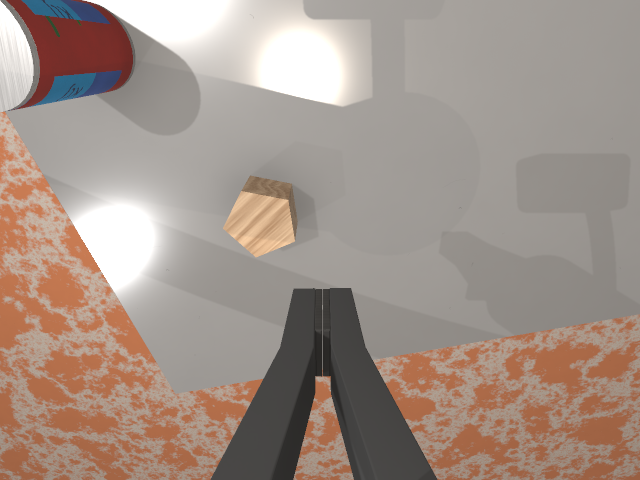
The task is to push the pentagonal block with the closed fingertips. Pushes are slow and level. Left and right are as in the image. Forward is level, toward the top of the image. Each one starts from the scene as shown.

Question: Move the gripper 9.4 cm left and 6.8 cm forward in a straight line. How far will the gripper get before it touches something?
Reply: All the way

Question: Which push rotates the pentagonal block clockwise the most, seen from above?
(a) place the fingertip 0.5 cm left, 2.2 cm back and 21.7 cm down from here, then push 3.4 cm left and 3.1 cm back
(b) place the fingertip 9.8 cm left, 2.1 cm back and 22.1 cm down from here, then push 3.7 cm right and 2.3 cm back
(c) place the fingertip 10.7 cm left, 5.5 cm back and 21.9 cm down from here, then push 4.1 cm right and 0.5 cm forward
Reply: (a)

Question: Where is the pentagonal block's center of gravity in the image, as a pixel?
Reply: (264, 214)
